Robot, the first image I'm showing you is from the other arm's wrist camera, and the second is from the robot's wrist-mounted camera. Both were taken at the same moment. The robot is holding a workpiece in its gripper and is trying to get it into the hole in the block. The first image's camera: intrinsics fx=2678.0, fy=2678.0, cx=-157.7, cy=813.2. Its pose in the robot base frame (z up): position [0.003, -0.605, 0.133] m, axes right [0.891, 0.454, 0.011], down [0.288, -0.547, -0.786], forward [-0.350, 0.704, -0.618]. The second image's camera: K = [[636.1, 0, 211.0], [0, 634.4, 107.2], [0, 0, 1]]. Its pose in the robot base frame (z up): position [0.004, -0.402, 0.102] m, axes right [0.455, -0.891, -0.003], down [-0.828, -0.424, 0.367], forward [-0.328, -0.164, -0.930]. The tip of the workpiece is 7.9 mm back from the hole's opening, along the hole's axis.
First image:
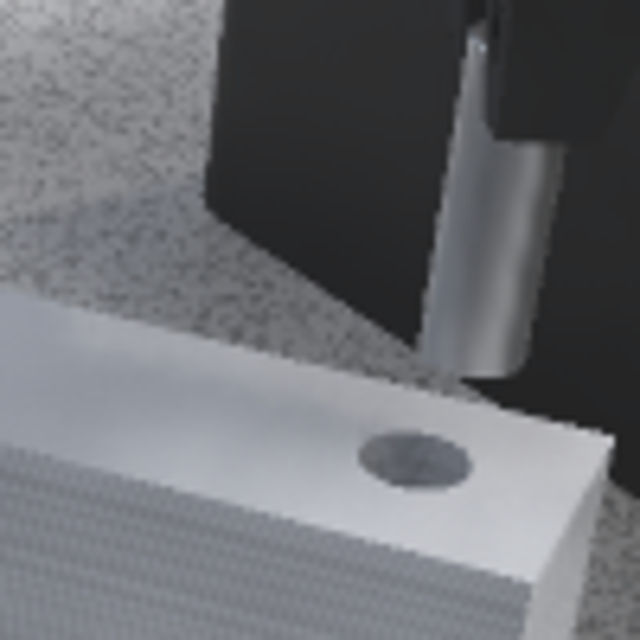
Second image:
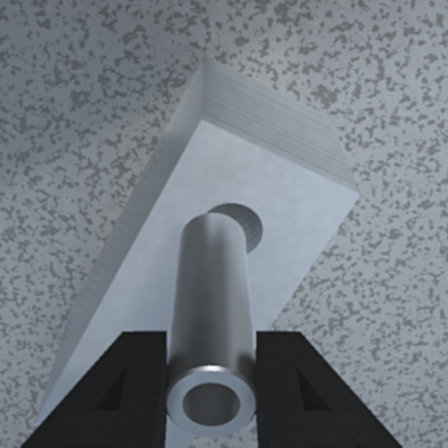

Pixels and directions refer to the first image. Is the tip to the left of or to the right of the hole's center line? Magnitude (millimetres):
right, 2.8 mm

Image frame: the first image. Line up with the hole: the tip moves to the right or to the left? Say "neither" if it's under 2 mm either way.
left

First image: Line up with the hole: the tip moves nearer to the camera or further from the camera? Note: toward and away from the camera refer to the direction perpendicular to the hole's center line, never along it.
nearer

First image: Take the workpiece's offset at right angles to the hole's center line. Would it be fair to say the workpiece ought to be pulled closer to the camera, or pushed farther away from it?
pulled

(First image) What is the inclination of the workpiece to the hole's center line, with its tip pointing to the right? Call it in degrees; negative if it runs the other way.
0
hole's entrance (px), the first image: (415, 460)
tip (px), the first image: (471, 353)
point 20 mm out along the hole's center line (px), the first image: (454, 219)
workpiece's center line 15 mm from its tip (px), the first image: (504, 167)
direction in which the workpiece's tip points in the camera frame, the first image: [-0.02, 0.79, 0.61]
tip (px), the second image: (212, 241)
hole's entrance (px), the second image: (230, 231)
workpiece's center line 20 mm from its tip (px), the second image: (211, 363)
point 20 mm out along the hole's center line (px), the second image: (235, 334)
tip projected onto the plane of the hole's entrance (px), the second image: (212, 208)
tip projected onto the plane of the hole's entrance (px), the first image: (455, 444)

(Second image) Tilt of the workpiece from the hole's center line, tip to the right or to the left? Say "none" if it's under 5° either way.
none
